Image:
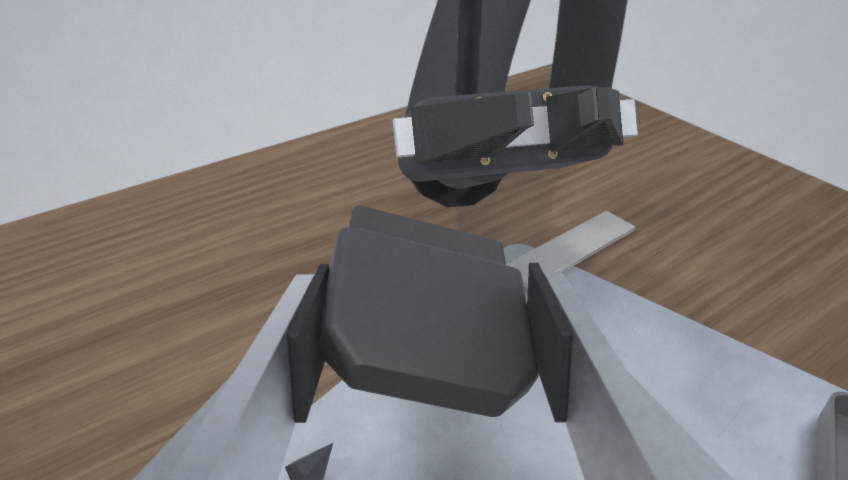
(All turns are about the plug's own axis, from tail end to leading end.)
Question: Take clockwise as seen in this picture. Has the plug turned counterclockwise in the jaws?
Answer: No

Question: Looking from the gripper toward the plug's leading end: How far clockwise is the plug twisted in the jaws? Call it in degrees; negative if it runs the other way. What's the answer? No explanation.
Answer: 19
